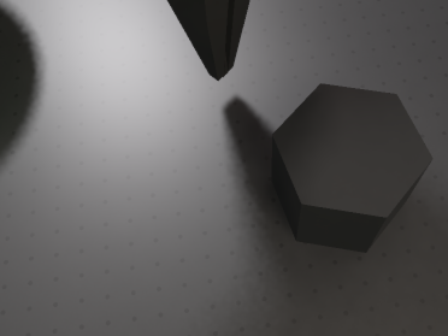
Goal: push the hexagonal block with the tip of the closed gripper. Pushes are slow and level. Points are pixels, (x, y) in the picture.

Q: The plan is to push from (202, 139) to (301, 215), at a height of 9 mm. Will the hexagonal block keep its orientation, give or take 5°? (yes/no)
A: no
